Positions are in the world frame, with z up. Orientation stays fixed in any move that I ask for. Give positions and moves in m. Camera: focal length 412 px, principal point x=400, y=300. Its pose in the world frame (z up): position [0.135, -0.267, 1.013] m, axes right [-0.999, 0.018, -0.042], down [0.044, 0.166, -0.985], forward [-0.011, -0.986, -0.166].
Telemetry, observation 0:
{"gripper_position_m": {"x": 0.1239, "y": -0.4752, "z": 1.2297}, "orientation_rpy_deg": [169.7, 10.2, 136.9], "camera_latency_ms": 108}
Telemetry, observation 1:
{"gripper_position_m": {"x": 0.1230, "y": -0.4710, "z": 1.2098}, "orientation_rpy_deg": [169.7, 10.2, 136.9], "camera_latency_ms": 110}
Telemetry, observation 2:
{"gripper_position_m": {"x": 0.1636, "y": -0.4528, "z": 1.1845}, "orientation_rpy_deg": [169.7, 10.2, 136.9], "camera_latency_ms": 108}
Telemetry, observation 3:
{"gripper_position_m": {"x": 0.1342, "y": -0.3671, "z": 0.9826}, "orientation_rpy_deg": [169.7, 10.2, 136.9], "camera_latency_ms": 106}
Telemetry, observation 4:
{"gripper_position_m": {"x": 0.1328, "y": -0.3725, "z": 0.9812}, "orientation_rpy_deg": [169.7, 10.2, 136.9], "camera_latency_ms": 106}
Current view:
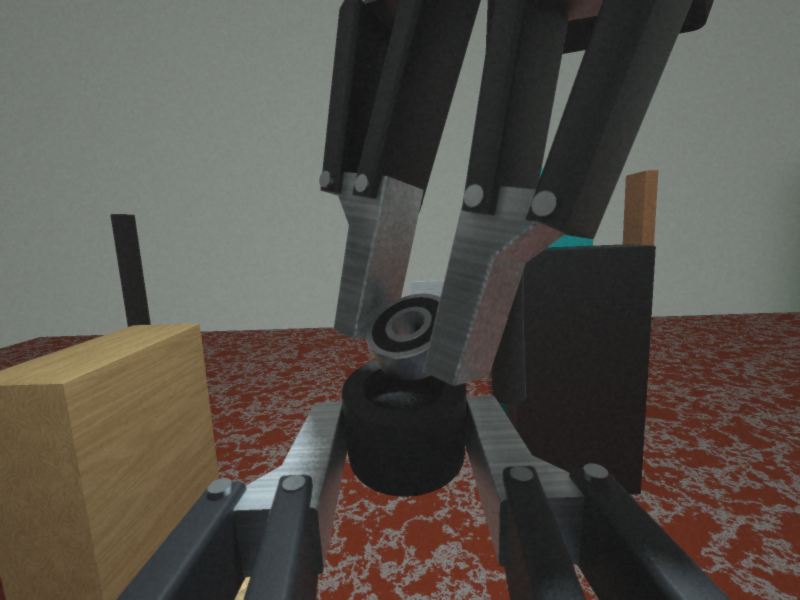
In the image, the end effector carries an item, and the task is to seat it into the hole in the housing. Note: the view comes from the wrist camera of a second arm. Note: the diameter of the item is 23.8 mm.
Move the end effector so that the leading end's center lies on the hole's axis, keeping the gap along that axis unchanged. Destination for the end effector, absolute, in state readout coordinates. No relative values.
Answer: {"x": 0.1371, "y": -0.3755, "z": 0.9818}
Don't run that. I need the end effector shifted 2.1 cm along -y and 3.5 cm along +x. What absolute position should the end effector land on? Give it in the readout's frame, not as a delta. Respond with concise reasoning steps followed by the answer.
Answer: Now at {"x": 0.1328, "y": -0.3725, "z": 0.9812}
Move by {"x": 0.0350, "y": -0.0210, "z": 0.0000}
x: 0.1328 + 0.0350 = 0.1678
y: -0.3725 - 0.0210 = -0.3935
z: 0.9812 + 0.0000 = 0.9812
Answer: {"x": 0.1678, "y": -0.3935, "z": 0.9812}
